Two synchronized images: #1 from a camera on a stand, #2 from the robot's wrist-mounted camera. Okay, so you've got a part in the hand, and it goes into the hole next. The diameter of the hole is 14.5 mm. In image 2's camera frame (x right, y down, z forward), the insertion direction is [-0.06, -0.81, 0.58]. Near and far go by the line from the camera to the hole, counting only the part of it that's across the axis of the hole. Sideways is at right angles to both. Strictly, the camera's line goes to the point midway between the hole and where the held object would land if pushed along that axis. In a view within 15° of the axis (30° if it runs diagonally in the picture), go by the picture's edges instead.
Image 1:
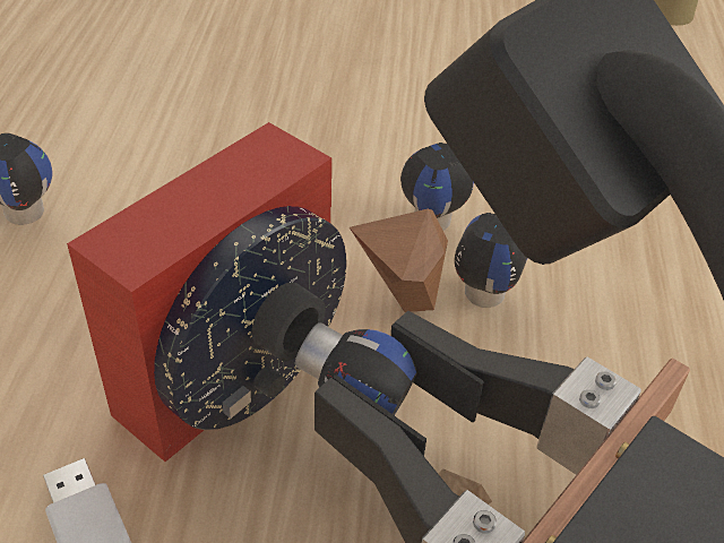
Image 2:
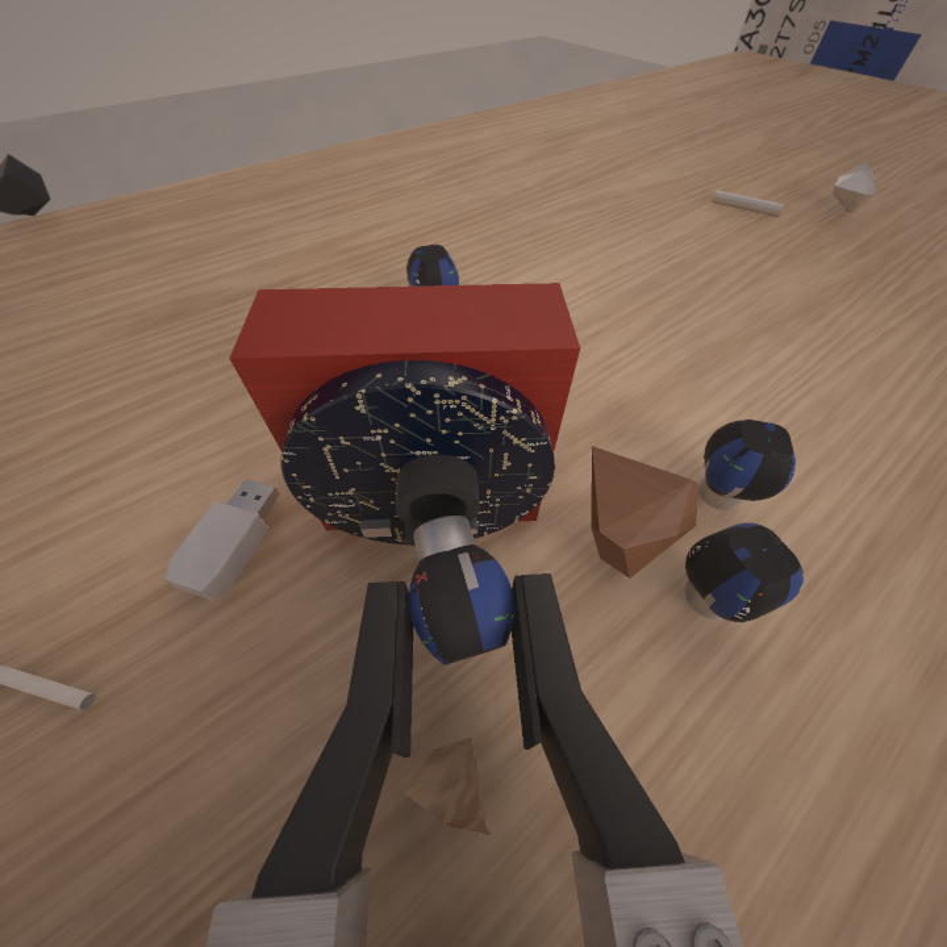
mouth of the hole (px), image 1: (301,329)
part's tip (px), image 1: (307,344)
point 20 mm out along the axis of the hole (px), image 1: (355,367)
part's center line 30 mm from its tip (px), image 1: (399,396)
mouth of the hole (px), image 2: (438,509)
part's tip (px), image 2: (440,526)
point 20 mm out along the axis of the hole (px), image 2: (438,588)
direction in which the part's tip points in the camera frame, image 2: [-0.28, -0.87, 0.40]
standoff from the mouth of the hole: 2.1 mm
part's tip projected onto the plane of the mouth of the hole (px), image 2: (440,519)
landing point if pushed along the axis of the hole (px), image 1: (302,340)

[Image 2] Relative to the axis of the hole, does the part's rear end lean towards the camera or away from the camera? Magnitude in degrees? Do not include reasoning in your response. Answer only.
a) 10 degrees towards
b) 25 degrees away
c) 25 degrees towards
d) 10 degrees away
d

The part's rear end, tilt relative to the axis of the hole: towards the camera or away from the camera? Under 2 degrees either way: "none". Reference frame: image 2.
away

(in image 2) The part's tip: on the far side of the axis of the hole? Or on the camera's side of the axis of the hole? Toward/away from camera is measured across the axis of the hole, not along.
far side

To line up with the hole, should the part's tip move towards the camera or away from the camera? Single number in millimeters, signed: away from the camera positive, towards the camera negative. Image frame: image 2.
-4.7

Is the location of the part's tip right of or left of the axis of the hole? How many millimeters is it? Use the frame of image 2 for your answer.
right, 0.6 mm

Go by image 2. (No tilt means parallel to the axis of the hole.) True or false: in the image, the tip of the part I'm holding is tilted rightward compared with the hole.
False

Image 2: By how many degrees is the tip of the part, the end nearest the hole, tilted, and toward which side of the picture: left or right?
13° to the left

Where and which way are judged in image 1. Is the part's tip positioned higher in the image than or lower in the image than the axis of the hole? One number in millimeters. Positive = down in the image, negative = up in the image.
2.2
